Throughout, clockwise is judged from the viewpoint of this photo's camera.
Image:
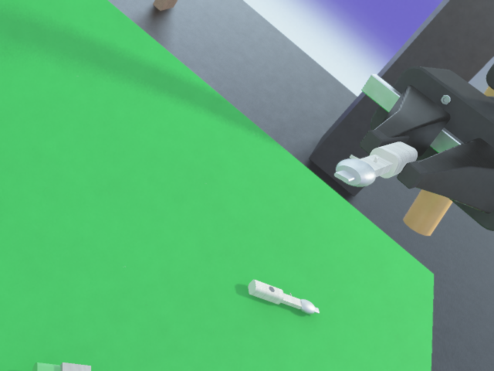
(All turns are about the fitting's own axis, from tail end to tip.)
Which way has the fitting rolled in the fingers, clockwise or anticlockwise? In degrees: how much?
anticlockwise, 12°
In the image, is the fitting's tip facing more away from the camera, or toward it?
toward
